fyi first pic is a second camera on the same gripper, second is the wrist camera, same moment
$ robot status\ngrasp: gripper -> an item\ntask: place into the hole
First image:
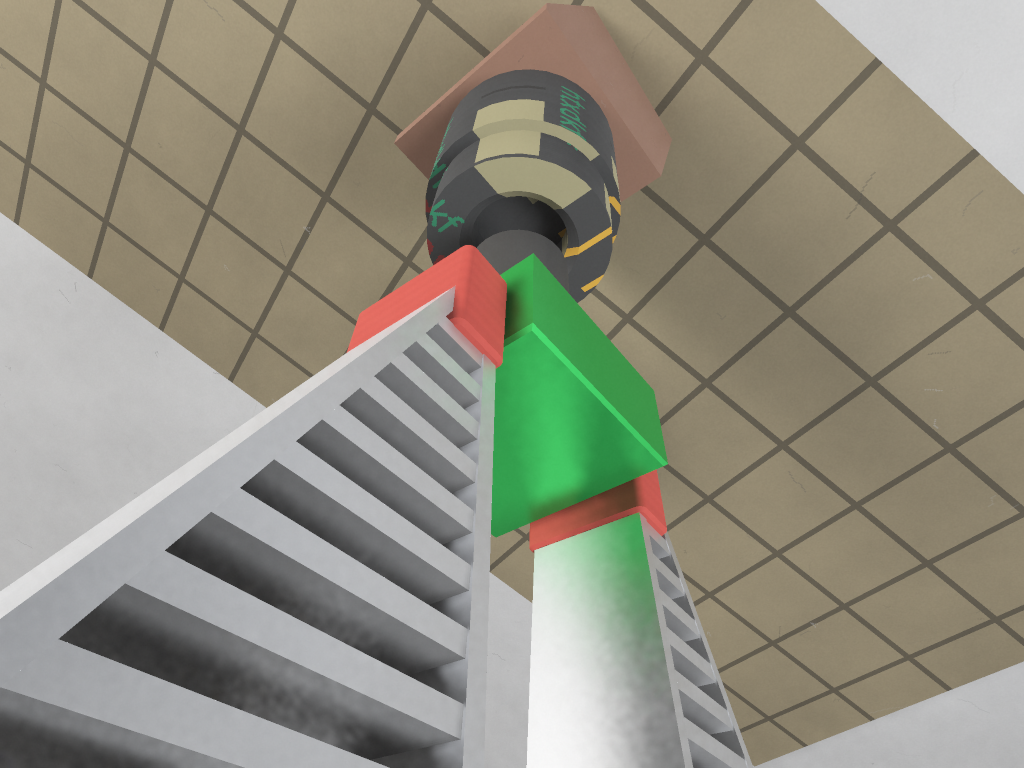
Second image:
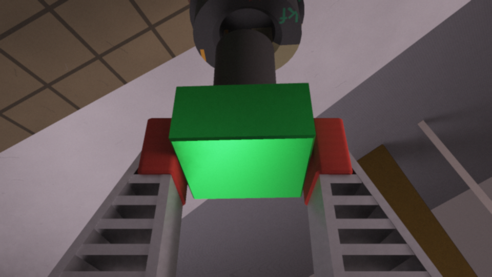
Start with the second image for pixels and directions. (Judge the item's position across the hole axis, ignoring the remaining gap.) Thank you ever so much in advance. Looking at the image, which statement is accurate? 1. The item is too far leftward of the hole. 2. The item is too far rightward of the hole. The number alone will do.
1

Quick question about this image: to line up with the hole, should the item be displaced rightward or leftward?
It should be displaced rightward.

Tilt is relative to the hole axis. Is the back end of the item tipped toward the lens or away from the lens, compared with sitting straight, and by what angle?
Away from the lens, 2°

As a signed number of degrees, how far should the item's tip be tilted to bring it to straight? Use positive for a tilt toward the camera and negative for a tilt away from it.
-2°
